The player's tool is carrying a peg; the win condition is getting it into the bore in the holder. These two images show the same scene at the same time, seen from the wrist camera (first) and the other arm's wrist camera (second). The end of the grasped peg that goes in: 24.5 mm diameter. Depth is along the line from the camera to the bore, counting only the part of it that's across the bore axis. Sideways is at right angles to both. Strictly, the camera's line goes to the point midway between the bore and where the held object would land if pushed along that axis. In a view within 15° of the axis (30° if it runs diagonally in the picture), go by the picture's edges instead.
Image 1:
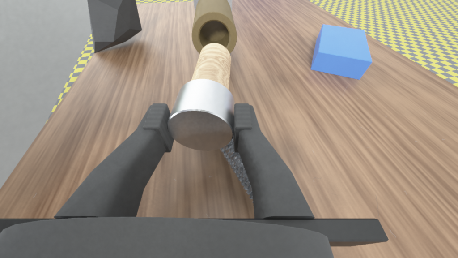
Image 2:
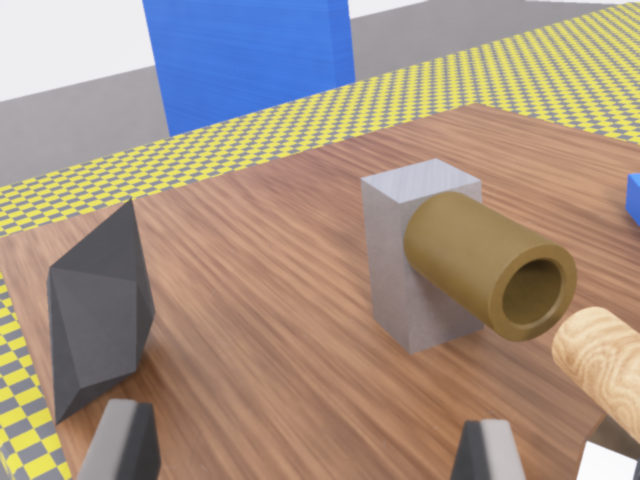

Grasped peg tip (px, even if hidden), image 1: (215, 58)
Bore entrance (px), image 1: (214, 38)
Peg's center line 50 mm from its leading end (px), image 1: (207, 99)
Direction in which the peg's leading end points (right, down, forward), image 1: [0.06, -0.78, 0.62]
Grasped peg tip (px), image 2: (581, 337)
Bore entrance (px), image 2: (534, 293)
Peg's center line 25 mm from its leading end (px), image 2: (631, 379)
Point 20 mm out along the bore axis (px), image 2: (573, 319)
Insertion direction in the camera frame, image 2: [-0.39, -0.35, 0.85]
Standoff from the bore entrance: 23.9 mm
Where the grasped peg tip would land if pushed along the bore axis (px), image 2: (534, 305)
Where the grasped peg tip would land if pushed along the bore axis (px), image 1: (215, 44)
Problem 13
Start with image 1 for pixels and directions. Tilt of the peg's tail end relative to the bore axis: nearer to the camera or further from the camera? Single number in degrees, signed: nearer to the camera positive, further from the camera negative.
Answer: 0
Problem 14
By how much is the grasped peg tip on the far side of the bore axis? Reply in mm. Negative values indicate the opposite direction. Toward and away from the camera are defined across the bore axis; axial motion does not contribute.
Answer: +5.0
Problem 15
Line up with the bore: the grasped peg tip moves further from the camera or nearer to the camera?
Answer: Nearer
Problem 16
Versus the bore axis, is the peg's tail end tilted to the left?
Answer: Yes
